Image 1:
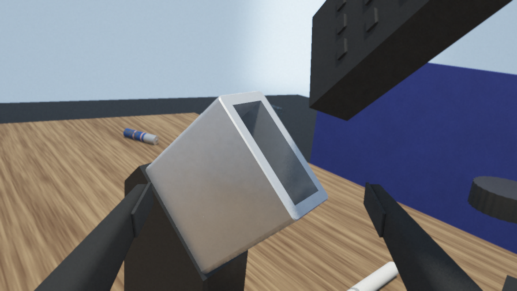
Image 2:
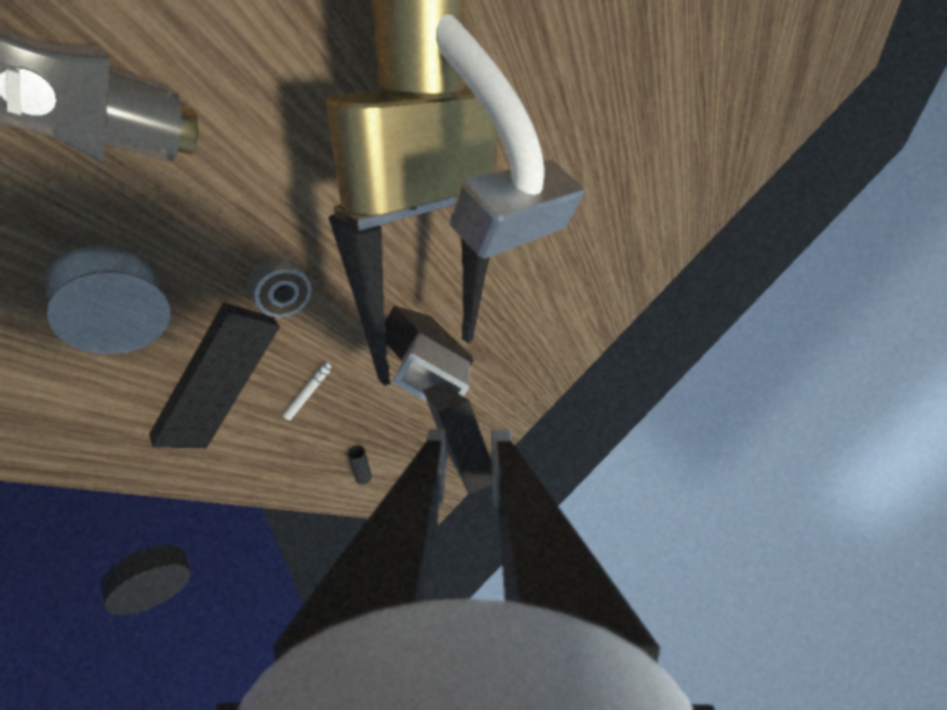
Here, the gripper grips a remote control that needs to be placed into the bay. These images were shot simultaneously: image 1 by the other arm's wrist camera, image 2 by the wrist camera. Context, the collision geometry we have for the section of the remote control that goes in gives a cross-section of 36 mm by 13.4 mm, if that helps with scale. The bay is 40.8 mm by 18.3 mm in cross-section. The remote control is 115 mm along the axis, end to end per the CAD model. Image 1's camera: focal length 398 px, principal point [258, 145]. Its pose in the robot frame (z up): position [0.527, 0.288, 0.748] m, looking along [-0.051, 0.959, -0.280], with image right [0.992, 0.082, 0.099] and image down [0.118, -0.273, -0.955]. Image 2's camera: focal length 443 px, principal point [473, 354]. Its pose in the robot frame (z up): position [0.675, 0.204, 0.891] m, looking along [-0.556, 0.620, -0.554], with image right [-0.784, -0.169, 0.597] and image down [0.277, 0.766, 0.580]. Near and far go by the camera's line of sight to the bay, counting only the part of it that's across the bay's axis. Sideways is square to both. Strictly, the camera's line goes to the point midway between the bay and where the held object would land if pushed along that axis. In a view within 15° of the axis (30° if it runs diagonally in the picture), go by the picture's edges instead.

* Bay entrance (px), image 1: [276, 149]
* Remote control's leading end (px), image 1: [328, 67]
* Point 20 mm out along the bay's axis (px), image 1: [317, 118]
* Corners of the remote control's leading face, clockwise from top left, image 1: [311, 17], [345, 32], [346, 121], [308, 108]
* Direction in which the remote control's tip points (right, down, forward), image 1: [-0.42, 0.39, 0.82]
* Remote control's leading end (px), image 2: [441, 411]
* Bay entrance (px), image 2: [431, 384]
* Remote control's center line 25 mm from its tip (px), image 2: [445, 416]
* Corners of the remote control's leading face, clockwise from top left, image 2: [422, 389], [441, 382], [460, 433], [441, 440]
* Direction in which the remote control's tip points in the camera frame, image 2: [-0.17, 0.00, 0.99]
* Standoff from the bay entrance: 32.9 mm
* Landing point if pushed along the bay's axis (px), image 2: [444, 391]
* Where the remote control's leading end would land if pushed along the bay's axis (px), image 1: [260, 123]

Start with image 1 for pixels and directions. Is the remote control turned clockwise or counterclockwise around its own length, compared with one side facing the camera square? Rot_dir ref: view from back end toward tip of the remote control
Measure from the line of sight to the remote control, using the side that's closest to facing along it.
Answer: Counterclockwise

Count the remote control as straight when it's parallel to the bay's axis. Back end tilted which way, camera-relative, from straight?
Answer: Toward the camera.

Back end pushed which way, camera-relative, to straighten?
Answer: Away from the camera.

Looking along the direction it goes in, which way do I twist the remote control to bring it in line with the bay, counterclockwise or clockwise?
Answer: Twist it 39° counterclockwise.

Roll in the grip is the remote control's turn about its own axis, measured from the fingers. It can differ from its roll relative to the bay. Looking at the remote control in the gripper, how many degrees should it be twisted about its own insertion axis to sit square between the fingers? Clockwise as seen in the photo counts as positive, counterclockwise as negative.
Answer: 21°

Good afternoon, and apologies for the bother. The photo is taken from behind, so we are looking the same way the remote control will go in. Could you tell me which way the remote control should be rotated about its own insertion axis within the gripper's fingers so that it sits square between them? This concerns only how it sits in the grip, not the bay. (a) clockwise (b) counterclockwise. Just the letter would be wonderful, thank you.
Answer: a

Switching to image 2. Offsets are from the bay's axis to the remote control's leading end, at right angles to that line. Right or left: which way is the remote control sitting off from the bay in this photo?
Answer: right

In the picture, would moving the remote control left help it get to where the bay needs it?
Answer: Yes

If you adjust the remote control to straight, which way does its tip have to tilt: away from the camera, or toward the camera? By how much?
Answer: Toward the camera, 20 degrees

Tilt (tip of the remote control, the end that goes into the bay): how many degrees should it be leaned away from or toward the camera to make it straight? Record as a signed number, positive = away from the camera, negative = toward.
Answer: -20°

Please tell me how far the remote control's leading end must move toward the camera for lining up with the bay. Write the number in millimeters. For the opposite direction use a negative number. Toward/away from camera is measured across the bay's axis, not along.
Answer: 3.6

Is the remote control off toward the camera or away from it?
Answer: away
